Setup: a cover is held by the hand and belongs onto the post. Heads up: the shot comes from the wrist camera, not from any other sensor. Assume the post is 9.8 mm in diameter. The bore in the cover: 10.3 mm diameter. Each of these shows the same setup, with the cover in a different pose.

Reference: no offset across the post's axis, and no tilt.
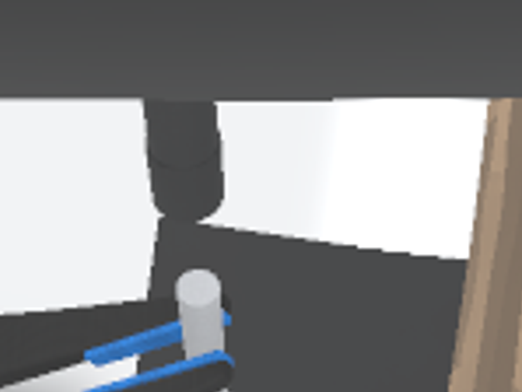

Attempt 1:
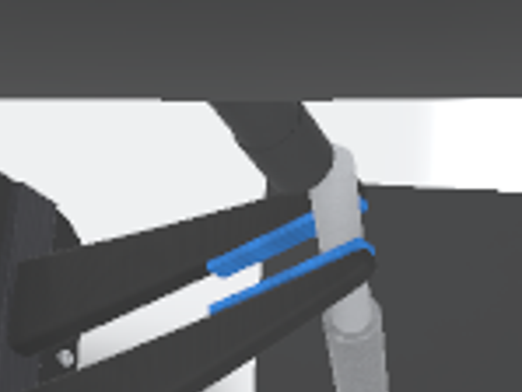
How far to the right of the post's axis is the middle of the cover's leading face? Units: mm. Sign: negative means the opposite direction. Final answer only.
-5.5
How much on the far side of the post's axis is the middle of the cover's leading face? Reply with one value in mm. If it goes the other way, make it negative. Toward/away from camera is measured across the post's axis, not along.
-0.7
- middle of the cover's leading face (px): x=300, y=163
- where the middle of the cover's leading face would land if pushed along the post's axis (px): x=302, y=171
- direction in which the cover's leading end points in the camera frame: [0.40, 0.62, 0.68]

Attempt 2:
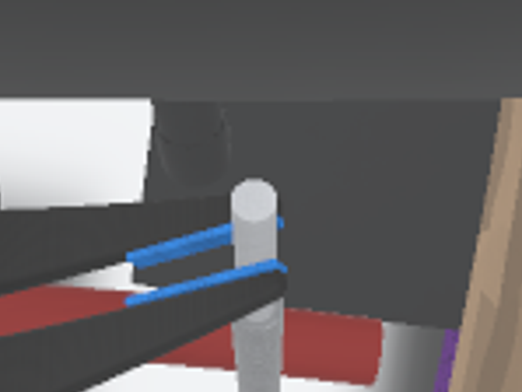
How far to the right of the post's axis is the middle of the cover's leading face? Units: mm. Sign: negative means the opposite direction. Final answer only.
-11.0
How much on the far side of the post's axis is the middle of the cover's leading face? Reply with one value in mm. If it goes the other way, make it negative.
5.0
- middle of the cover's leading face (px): x=196, y=157
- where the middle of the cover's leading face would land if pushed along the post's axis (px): x=200, y=183
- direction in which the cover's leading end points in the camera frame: [0.01, 0.61, 0.80]

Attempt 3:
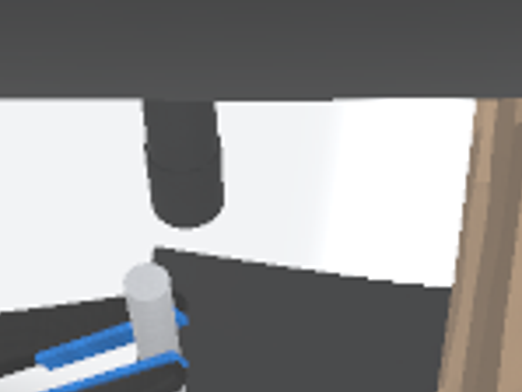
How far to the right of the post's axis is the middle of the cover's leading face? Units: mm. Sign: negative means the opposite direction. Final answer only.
10.4
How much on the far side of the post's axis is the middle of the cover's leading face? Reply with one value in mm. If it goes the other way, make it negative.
2.3
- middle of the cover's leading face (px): x=187, y=201
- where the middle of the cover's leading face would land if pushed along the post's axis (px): x=194, y=266
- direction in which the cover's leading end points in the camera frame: [-0.01, 0.77, 0.64]

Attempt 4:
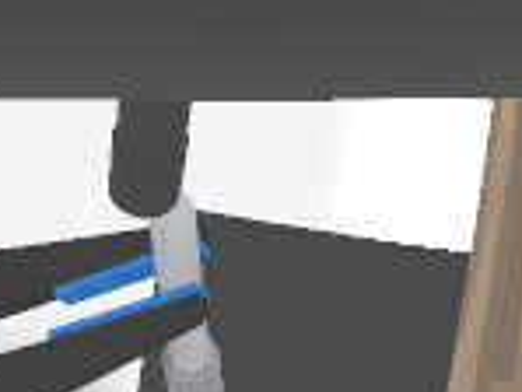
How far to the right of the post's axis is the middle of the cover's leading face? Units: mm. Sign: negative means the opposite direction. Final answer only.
-4.7
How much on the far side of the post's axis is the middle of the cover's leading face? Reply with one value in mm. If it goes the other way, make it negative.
-1.1
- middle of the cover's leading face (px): x=144, y=190
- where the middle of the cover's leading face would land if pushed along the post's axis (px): x=148, y=216
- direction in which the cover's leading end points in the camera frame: [-0.18, 0.73, 0.66]

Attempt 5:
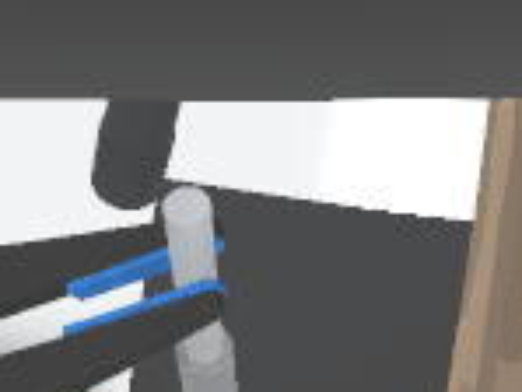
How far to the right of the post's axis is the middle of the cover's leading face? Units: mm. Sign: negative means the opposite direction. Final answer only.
-11.1
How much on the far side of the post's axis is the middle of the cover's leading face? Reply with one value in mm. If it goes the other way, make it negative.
2.5
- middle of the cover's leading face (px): x=126, y=181
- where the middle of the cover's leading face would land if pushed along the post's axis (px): x=130, y=204
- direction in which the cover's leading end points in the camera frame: [-0.25, 0.70, 0.68]

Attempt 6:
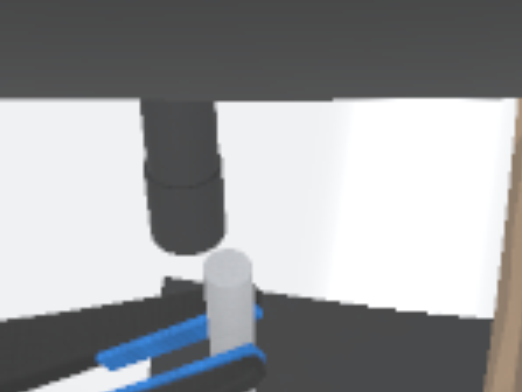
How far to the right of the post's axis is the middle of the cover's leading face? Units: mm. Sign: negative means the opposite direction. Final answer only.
-7.0
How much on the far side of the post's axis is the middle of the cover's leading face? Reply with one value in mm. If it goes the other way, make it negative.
-0.4
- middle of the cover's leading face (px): x=188, y=231
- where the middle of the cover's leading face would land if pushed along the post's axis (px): x=192, y=272
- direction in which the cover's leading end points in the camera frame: [0.00, 0.87, 0.50]
